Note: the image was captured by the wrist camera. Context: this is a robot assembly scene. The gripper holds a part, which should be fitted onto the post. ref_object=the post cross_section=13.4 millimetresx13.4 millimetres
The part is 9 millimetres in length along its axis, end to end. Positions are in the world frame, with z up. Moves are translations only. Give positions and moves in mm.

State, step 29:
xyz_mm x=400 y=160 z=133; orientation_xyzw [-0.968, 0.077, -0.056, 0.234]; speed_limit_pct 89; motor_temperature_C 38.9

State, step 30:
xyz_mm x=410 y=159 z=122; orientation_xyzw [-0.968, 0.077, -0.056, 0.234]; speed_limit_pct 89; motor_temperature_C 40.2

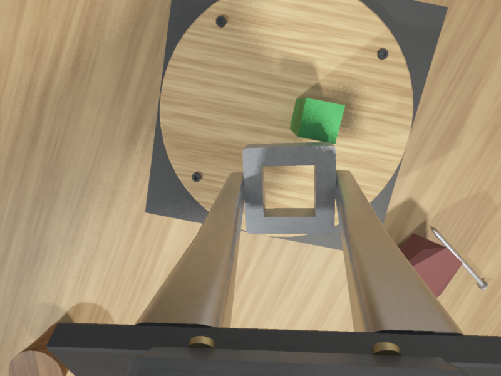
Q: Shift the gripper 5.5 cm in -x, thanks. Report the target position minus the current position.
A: x=-55 y=0 z=0
